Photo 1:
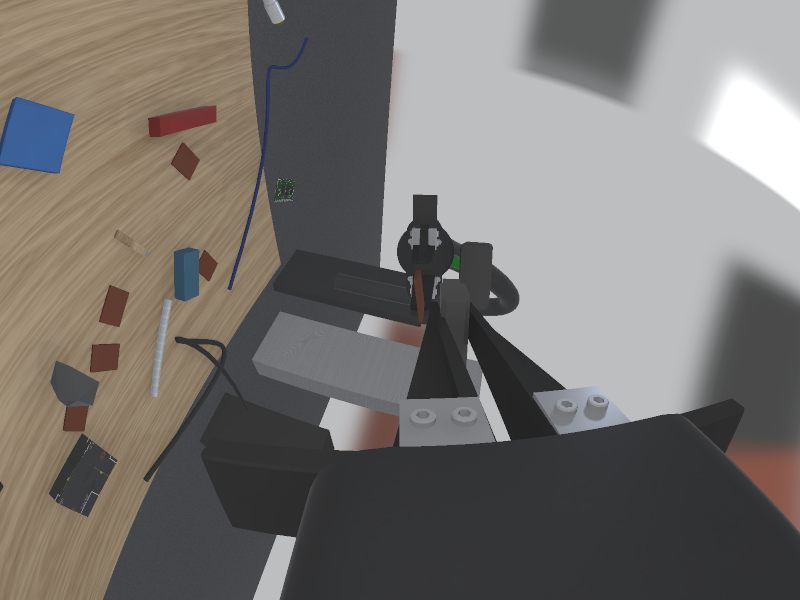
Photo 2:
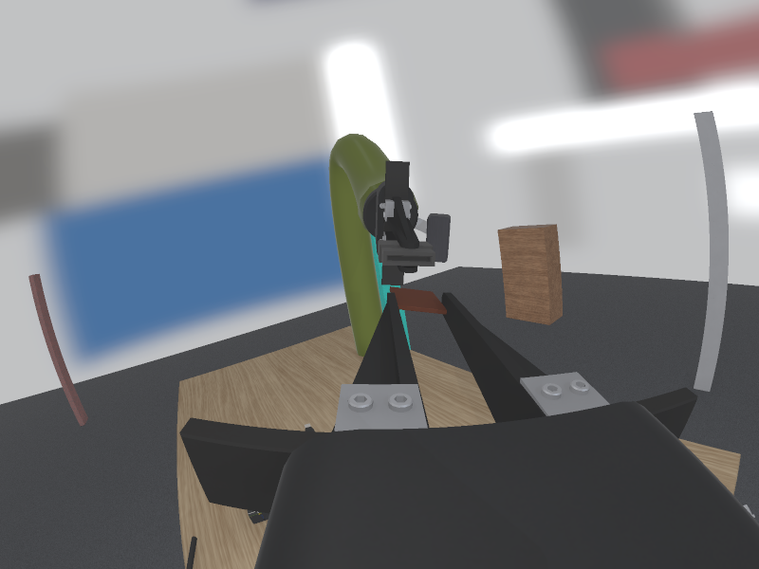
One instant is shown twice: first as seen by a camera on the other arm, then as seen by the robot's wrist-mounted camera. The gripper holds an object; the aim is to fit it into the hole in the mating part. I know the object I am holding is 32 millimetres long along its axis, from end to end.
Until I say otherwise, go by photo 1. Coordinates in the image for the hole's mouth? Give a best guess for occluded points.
(450, 308)

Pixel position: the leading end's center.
(418, 301)

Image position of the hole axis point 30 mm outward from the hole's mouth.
(447, 292)

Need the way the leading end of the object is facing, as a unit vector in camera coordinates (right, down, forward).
[-0.11, 0.30, -0.95]

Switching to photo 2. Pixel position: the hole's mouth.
(409, 258)

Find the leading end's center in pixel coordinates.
(411, 290)

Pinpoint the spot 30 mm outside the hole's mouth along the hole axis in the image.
(417, 270)

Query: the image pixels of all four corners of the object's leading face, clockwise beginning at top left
(390, 286), (432, 291), (431, 295), (389, 290)

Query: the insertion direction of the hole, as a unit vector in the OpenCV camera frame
[-0.02, -0.25, 0.97]

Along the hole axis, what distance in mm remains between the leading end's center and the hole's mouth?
8.6 mm

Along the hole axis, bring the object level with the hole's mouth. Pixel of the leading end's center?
(409, 286)

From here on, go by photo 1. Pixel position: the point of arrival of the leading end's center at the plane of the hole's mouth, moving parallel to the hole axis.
(417, 306)

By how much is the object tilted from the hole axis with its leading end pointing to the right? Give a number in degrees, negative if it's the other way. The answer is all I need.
0

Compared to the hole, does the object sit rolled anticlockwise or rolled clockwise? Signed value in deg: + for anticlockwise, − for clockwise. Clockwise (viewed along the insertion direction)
-6

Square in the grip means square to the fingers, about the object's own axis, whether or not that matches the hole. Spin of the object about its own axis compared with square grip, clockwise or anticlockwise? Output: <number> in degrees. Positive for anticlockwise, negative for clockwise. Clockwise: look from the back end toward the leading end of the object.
-8

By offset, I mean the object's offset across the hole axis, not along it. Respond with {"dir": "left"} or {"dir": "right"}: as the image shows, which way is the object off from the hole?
{"dir": "left"}

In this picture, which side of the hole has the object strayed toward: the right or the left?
It has strayed toward the left.
